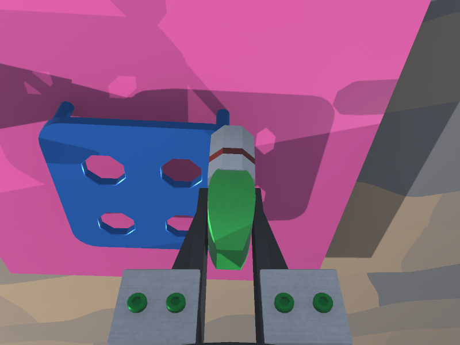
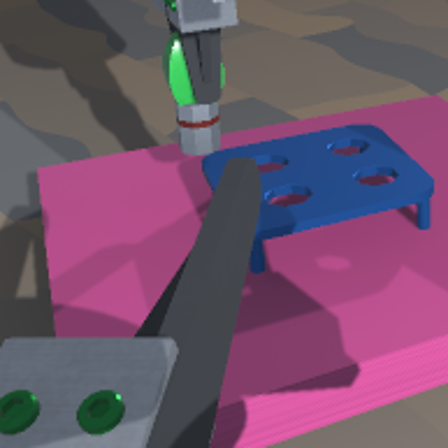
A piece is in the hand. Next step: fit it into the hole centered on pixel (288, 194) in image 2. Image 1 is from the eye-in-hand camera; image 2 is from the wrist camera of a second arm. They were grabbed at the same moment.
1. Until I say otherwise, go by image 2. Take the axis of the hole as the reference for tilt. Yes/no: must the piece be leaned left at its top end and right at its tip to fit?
yes
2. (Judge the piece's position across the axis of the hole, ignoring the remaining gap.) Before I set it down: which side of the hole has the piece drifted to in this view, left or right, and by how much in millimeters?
Left, 27.8 millimeters
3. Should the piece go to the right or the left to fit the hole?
It should go to the right.
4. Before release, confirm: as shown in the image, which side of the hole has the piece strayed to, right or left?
Left
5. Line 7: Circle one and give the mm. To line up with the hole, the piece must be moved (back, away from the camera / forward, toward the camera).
Forward, toward the camera, 41.5 mm
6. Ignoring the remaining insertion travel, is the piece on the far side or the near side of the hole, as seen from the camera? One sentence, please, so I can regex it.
It is on the far side.
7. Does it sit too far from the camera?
Yes.
